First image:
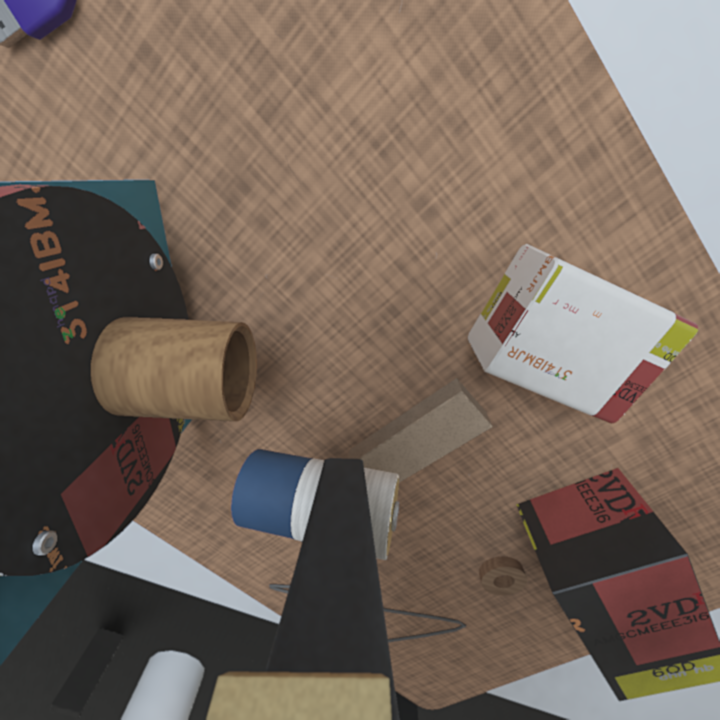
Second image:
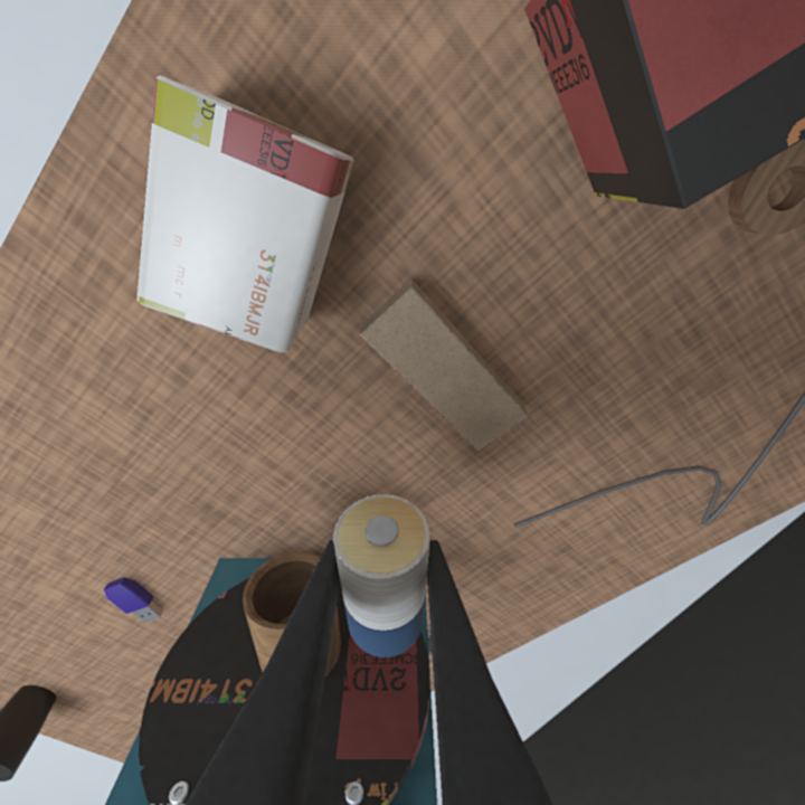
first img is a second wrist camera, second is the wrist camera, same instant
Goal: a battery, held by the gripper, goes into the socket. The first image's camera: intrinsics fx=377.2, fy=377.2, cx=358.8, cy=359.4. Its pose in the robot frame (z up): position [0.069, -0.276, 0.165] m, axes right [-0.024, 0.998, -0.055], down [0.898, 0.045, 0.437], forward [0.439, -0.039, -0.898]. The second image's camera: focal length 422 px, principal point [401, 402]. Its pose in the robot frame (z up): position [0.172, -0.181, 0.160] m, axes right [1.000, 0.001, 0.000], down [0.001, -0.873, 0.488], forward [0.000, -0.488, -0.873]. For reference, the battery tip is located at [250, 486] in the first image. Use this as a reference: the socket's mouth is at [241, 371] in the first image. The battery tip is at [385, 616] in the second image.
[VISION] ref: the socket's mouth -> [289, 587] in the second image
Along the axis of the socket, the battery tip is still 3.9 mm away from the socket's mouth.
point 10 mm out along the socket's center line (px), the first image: [270, 373]
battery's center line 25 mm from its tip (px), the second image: [384, 579]
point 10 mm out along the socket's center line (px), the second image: [285, 569]
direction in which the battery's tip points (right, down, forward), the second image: [0.00, 0.77, 0.63]
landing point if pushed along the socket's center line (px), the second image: [386, 623]
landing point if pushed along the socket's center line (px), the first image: [239, 485]
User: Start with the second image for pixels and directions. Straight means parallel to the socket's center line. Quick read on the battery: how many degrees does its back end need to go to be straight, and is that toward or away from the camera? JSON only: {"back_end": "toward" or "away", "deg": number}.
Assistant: {"back_end": "away", "deg": 10}
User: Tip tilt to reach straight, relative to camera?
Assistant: 10° toward the camera.
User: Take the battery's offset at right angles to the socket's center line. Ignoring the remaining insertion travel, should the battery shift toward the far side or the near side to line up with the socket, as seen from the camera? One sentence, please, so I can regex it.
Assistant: It should shift toward the far side.
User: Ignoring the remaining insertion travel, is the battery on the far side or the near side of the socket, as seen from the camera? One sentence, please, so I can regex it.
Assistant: It is on the near side.
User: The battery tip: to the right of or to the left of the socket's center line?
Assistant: right
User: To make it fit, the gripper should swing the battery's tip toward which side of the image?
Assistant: Left
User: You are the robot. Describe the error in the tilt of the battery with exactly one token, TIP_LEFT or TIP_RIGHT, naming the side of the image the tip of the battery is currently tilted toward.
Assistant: TIP_RIGHT
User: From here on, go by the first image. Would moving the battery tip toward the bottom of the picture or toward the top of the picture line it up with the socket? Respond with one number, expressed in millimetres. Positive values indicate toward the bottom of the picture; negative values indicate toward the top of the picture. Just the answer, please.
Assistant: -38.3
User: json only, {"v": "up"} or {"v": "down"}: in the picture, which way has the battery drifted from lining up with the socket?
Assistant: {"v": "down"}
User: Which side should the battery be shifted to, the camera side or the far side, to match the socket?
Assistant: The camera side, 11.2 mm.
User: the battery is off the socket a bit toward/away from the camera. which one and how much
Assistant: away, 11.2 mm
